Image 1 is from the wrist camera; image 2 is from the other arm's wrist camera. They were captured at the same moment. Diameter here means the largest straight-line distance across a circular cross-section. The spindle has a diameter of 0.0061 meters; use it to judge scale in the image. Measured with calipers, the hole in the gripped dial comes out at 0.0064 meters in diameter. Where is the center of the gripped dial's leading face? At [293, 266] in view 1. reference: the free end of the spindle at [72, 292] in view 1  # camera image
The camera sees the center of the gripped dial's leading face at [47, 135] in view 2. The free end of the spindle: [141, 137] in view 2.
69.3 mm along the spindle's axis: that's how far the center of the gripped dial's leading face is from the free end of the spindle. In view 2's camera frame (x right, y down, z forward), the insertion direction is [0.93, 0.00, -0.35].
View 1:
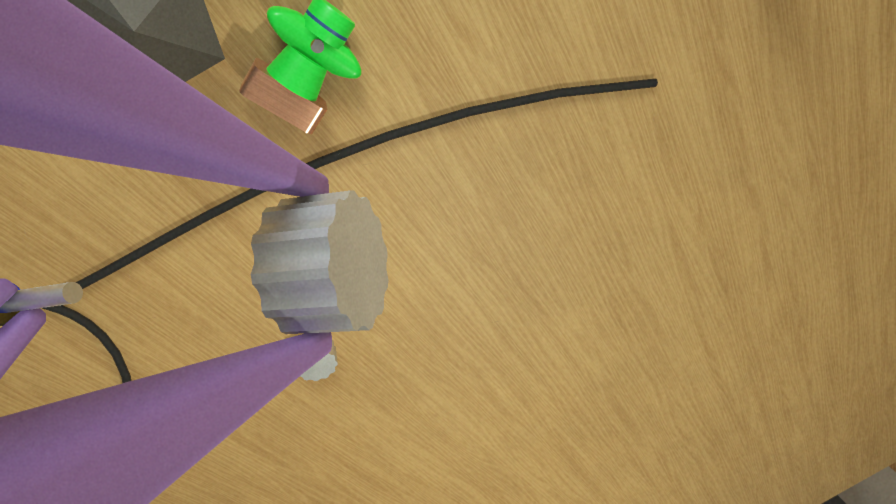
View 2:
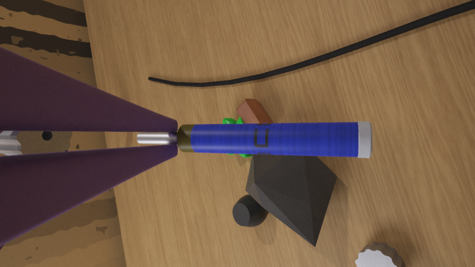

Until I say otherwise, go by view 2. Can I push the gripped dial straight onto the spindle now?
Not yet. Swing the gripped dial's rear end 4° farther from the camera, pivoting on its leading end. Shift the gripped dial 1.1 mm down in the image and 1.2 mm farther from the camera. Then slide it straight on.
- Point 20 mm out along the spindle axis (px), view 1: [131, 284]
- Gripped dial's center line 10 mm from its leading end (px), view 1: [329, 263]
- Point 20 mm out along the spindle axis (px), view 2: [111, 137]
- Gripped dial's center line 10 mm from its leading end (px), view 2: [35, 135]
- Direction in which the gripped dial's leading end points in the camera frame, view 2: [0.95, 0.01, -0.30]
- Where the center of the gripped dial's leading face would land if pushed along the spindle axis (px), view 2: [139, 135]
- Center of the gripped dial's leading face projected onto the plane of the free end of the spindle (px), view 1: [73, 298]
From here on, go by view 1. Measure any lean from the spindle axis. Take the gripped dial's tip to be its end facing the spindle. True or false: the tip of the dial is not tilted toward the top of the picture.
False
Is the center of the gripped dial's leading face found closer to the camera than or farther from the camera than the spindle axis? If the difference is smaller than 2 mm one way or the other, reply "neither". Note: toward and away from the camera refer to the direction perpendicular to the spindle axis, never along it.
neither
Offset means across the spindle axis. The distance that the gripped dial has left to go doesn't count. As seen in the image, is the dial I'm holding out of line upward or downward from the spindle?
downward
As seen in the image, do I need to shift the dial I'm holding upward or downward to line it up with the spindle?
upward
